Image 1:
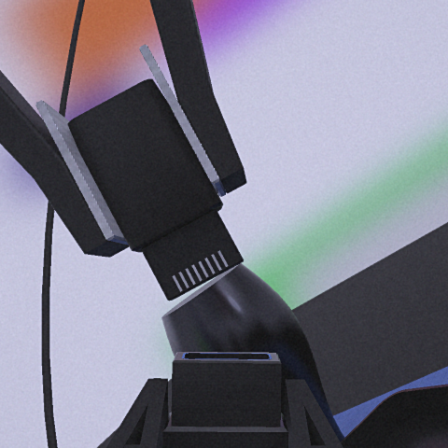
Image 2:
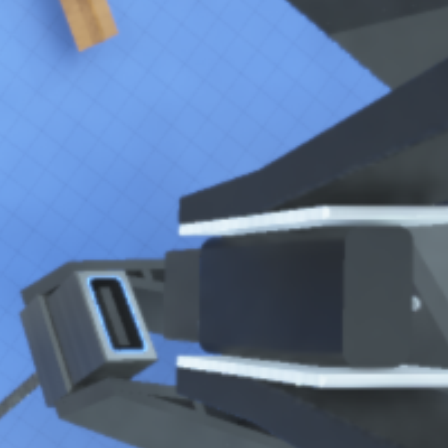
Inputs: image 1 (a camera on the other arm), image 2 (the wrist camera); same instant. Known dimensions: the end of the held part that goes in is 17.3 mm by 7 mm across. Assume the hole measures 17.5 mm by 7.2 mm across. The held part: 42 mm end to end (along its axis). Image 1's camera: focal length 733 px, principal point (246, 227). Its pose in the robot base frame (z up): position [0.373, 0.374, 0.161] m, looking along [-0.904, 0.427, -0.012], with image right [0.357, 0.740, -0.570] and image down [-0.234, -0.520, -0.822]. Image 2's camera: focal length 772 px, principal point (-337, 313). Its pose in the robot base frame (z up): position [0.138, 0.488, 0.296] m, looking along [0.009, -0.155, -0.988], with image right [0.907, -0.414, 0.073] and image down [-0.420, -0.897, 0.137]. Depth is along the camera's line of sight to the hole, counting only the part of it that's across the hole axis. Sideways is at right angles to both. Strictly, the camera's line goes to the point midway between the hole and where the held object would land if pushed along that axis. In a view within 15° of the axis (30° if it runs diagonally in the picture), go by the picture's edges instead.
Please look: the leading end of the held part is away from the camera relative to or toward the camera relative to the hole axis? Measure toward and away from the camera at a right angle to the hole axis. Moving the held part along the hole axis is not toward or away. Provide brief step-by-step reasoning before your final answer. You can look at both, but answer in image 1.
Image 1: tip at (206, 280), hole at (226, 356)
Image 2: tip at (181, 295), hole at (116, 313)
Let g be the gap along the axis, d the offset away from image 1's camera, and s the offset to the right in image 1
s ≈ -4.3 mm
In image 1 it looks 15.2 mm out along the axis: 0.99 g + 0.16 d = 15.2
In image 2 it looks 10.3 mm out along the axis: 0.67 g - 0.62 d + 0.4 s = 10.3
Solving: g = 15.7 mm, d = -2.4 mm
Answer: toward
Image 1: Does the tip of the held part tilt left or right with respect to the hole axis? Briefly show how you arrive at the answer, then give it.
Tip at (206, 280)
30 mm back along its center line: (138, 153)
If it were straight, that would be at (208, 134)
The difference has a component of 70.5 px left
At about 4.85 px/mm, that's 70.5 / 4.85 = 14.5 mm
Its tail end leans asin(14.5 / 30) = 29° that way, so its tip points right
Answer: right
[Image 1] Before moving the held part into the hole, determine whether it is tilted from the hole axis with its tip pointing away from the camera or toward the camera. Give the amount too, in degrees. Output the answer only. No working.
6 degrees toward
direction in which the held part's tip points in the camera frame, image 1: [0.48, 0.88, -0.08]
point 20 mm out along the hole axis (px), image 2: (175, 265)
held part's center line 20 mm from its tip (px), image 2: (259, 295)
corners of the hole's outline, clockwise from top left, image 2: (87, 278), (119, 277), (146, 350), (113, 351)
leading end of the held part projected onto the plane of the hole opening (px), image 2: (133, 331)
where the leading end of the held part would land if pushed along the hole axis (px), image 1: (205, 358)
